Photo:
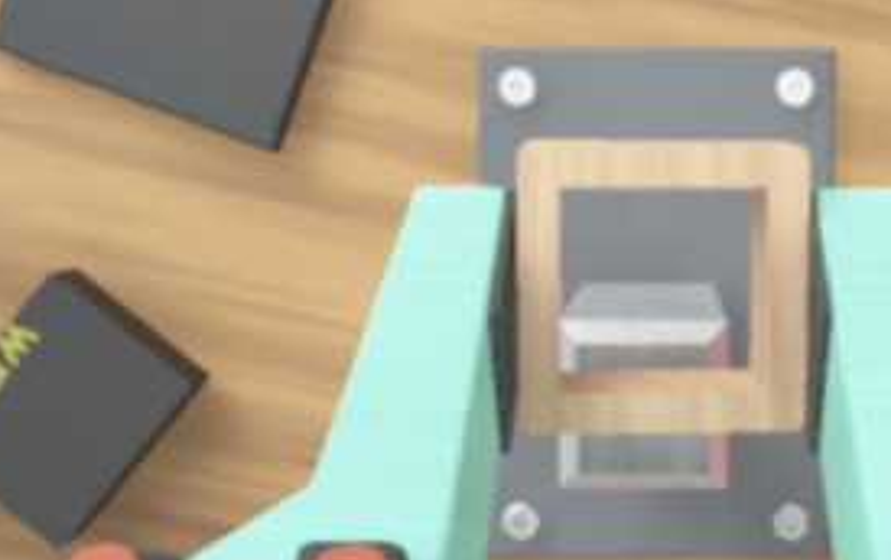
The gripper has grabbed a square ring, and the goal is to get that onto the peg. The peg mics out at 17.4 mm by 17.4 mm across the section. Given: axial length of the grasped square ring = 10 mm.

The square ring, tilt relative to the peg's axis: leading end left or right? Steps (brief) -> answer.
Leading end at [656, 275]
10 mm back along its center line: [664, 291]
If it were straight, that would be at [655, 285]
The difference has a component of 8.2 px right
At about 11.64 px/mm, that's 8.2 / 11.64 = 0.7 mm
Its rear end leans asin(0.7 / 10) = 4° that way, so its leading end points left
So: left

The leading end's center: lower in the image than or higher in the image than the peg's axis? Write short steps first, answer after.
Leading end at [656, 275], peg at [642, 408]
Gap along the axis ≈ 10.4 mm
Pushed straight on, it lands at [656, 267]
Its miss has a component of 140.8 px up in the image
Scale that way ≈ 9.85 px/mm
Offset = 140.8 / 9.85 = 14.3 mm
So: higher

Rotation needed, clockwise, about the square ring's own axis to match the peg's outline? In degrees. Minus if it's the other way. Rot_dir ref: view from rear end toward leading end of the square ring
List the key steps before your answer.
Across its leading end, its midline runs from [521, 276] to [789, 275]
Matched to the peg, that would run from [521, 276] to [789, 275]
So it's rolled about 0°
So: 0

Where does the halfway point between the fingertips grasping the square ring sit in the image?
[660, 260]

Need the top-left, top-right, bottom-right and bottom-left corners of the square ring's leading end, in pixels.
[519, 140], [791, 140], [787, 405], [522, 409]

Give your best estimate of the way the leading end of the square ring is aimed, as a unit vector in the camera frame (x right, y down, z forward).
[-0.07, -0.14, 0.99]

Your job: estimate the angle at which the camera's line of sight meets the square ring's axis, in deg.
9°
